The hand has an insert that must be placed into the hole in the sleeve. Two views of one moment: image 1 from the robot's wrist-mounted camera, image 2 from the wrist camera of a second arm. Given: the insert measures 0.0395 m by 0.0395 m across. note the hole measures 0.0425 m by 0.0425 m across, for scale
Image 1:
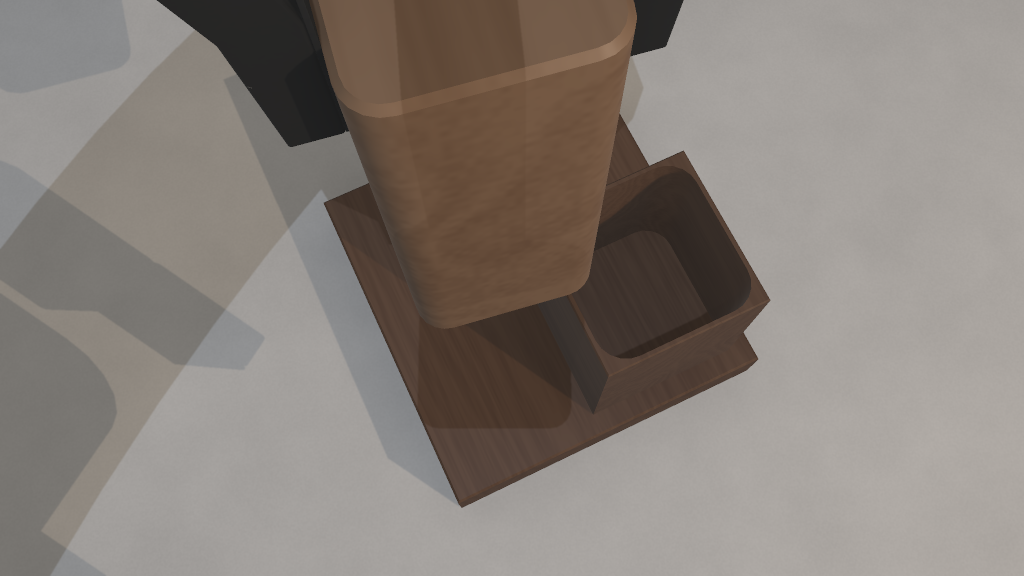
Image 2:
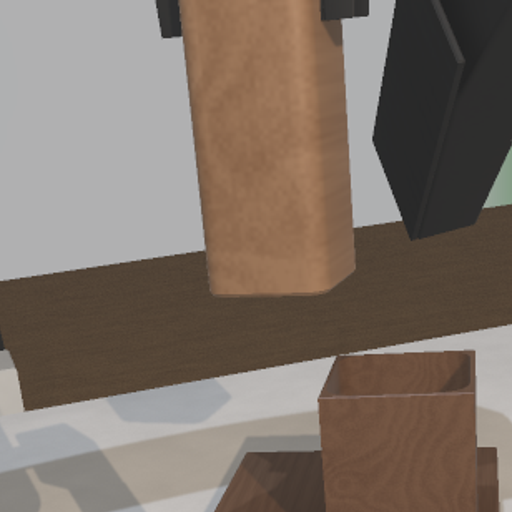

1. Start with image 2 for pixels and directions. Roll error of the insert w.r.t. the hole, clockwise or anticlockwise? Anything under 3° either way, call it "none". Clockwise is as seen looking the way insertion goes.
clockwise
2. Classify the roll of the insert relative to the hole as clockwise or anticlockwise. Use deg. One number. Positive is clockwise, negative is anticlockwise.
9
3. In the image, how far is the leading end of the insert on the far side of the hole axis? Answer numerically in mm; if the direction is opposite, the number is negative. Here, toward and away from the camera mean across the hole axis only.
19.4
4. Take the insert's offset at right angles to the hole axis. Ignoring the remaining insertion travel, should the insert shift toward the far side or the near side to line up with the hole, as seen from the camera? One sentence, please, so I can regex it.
It should shift toward the near side.
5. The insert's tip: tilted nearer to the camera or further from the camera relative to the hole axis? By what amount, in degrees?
nearer, 1°
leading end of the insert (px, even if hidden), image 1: (487, 231)
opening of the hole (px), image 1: (647, 259)
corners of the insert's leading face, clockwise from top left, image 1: (387, 181), (542, 138), (591, 284), (428, 330)
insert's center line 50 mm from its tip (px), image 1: (475, 128)
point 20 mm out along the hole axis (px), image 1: (657, 231)
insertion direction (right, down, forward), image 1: [0.01, 0.30, 0.95]
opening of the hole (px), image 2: (400, 372)
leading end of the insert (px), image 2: (284, 283)
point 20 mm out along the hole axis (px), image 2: (397, 308)
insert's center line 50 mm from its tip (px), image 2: (270, 117)
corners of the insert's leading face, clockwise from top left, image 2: (208, 297), (249, 273), (355, 270), (323, 295)
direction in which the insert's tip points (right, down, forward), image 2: [0.09, 0.92, 0.38]
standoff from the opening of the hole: 26.3 mm
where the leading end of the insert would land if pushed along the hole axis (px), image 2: (291, 363)
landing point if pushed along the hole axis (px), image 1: (490, 268)
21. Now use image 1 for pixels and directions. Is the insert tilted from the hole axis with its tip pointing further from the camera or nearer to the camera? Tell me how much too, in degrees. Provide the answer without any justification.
nearer, 1°
